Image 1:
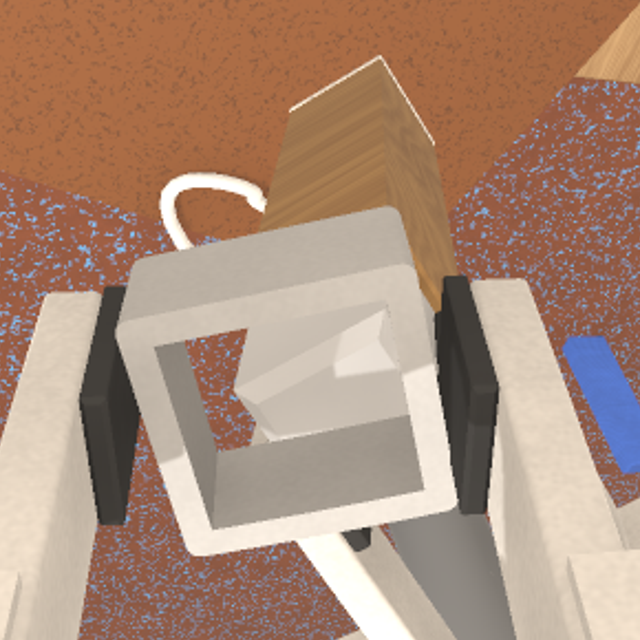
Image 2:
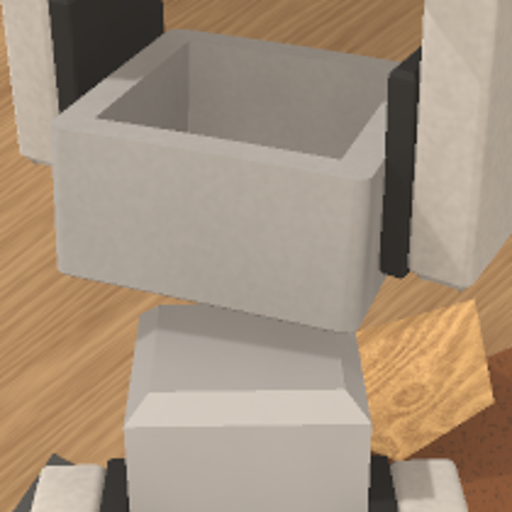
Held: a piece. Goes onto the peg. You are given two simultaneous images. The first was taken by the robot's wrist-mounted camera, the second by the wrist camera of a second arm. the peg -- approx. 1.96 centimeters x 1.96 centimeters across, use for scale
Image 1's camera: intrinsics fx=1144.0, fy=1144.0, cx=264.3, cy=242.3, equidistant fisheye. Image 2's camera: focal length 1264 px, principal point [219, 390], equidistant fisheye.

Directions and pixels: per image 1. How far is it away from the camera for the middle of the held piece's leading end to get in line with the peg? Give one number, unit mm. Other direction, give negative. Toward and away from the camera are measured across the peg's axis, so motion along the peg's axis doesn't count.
11
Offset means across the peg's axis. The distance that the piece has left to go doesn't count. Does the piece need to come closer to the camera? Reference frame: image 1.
No.
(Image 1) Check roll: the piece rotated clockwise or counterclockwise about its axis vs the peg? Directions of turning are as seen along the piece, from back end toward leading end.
clockwise
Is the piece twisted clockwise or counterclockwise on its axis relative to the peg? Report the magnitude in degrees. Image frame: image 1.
19.9° clockwise
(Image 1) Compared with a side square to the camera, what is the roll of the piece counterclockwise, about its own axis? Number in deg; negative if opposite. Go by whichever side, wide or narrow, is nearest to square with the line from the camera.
10.6
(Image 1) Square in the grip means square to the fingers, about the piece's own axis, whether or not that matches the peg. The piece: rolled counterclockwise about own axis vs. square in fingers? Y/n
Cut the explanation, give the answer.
yes
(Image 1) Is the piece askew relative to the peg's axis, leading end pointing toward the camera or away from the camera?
toward
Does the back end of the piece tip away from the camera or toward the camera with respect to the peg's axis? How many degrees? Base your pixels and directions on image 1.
2.3° away
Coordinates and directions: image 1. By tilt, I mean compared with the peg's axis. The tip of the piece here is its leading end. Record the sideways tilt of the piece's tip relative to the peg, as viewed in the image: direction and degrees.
Left, 5.0°
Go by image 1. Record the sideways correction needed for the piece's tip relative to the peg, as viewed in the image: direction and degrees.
Right, 5.0°
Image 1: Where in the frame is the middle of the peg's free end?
[353, 426]
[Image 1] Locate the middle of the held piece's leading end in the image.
[291, 350]
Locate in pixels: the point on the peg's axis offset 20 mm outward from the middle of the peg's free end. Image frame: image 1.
[348, 530]
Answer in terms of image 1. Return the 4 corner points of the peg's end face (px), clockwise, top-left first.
[256, 404], [378, 340], [448, 447], [329, 506]
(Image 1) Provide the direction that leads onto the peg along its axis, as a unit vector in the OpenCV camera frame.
[0.09, -0.35, 0.93]
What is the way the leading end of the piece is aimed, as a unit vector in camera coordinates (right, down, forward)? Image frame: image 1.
[0.00, -0.40, 0.92]
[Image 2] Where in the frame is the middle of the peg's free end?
[246, 344]
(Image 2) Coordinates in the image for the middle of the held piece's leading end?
[251, 234]
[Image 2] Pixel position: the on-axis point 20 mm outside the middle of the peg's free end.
[242, 117]
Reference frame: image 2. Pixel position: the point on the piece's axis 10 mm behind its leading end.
[255, 134]
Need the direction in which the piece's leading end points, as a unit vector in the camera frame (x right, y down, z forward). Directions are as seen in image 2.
[-0.02, 0.82, 0.57]
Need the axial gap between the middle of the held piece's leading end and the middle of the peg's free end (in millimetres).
4
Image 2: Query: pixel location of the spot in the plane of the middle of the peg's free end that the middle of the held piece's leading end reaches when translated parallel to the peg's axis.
[252, 277]
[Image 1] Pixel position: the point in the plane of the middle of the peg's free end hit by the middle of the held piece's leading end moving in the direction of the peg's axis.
[294, 331]
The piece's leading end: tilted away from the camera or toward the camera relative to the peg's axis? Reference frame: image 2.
away
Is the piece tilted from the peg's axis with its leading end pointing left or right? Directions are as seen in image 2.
left
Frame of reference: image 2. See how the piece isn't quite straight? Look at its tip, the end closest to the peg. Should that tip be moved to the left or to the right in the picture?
Right
